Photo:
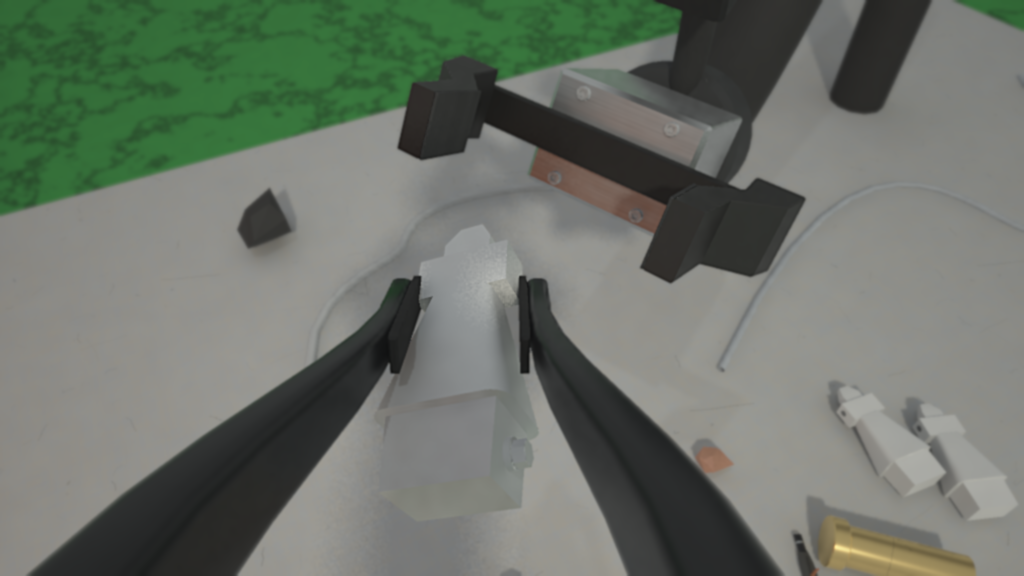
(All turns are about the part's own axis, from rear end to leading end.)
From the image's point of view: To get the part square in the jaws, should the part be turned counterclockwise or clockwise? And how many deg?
22° clockwise
